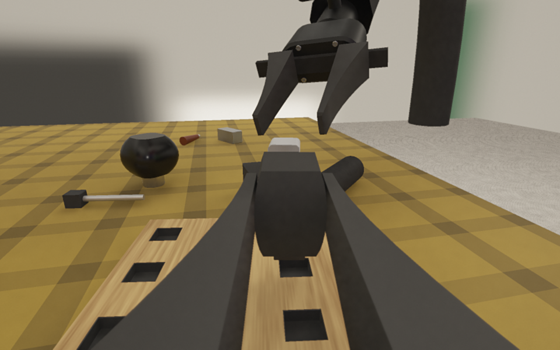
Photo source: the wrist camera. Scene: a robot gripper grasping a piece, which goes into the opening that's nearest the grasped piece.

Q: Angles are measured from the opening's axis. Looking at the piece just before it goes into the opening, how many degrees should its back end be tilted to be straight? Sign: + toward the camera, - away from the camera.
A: -4°
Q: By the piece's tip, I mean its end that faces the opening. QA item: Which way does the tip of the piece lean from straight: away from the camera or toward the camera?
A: The tip leans 4° away from the camera.
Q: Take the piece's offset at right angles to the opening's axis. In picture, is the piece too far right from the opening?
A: No
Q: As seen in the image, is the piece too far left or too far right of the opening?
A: Too far left
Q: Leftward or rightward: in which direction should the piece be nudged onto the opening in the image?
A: Rightward
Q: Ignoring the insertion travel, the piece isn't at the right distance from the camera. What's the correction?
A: Move it farther from the camera.
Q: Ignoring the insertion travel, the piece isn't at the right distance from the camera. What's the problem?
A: It's too close to the camera.
